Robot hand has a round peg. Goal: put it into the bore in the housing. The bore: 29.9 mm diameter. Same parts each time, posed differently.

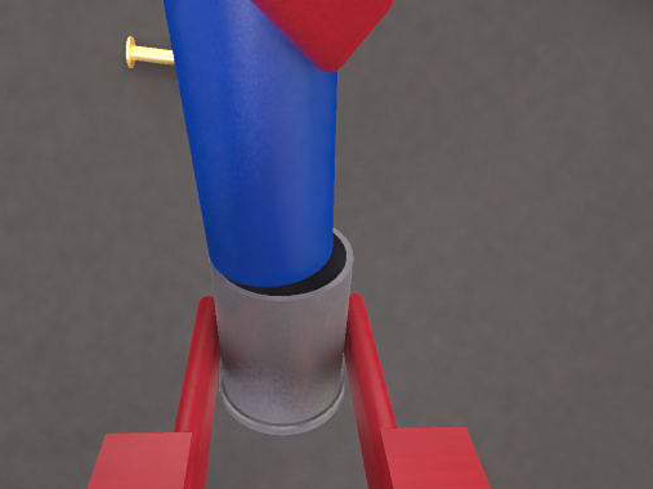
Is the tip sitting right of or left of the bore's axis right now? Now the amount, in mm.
2 mm left

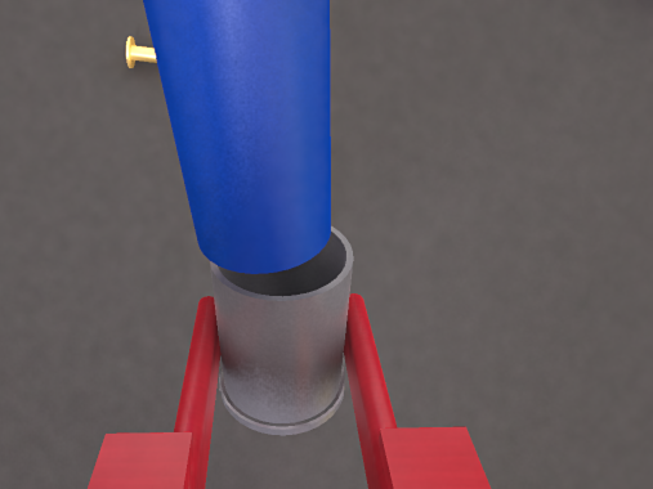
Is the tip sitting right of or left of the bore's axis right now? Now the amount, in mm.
4 mm left

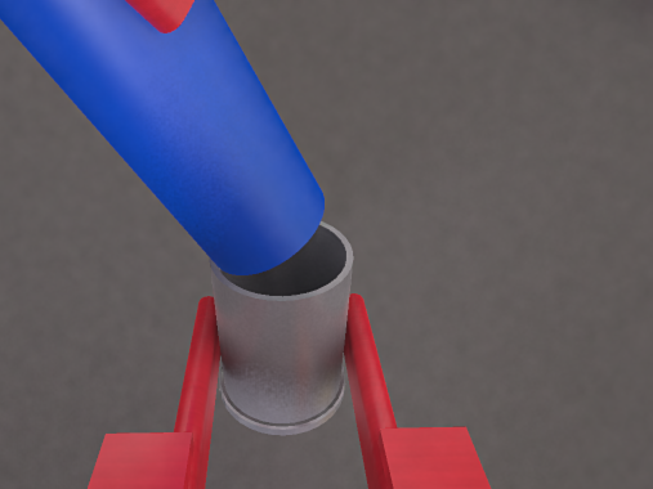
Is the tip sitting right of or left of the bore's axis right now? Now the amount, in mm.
3 mm left

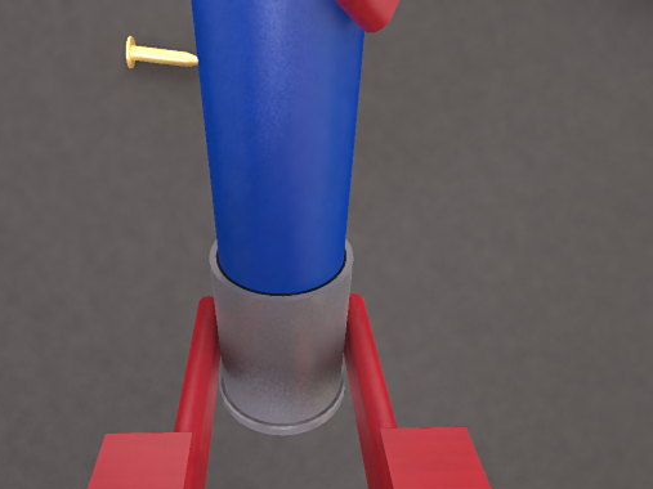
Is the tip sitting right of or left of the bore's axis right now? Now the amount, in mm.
0 mm

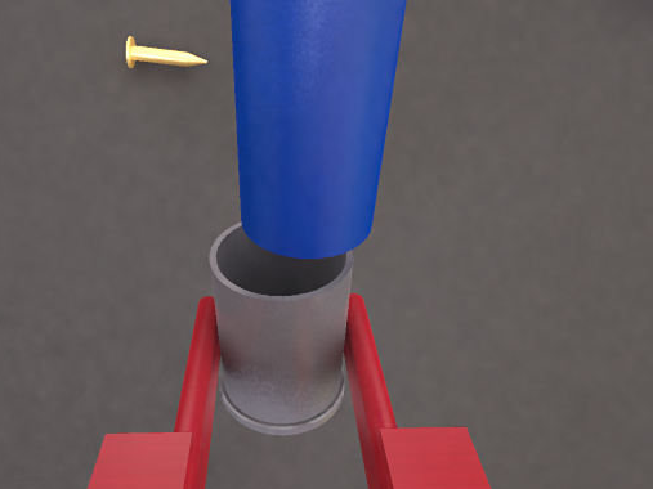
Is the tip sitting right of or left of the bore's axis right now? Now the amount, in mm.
6 mm right
